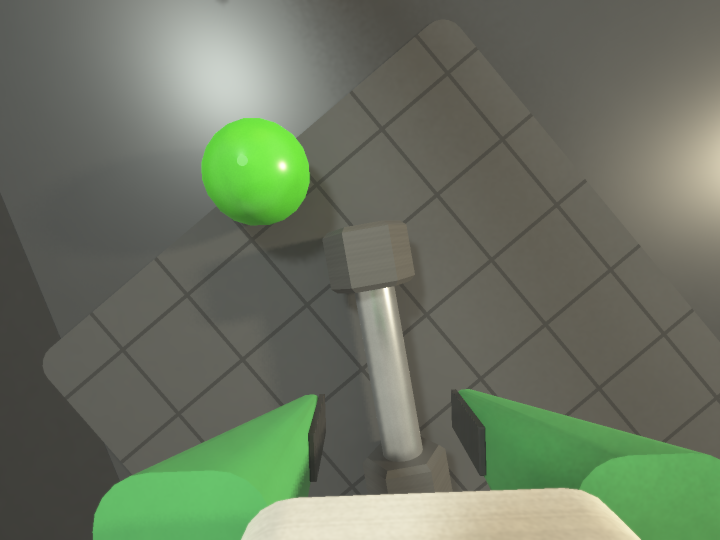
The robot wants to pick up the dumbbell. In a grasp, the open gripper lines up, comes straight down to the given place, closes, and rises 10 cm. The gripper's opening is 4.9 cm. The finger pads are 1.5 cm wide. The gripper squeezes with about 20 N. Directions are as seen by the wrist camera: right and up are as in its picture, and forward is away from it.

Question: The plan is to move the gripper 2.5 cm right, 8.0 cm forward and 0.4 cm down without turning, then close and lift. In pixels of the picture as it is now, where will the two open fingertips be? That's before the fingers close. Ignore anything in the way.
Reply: (378, 370) and (461, 367)

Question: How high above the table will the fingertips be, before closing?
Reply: 2.4 cm

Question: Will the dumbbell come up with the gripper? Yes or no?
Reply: No

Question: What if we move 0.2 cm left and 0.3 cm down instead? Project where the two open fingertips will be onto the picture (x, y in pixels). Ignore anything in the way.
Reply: (321, 419) and (446, 414)

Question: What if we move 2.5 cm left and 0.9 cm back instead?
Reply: (254, 421) and (387, 416)

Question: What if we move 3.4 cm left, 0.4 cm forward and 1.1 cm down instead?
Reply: (242, 436) and (365, 432)

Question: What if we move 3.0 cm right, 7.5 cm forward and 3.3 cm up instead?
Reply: (389, 308) and (474, 306)
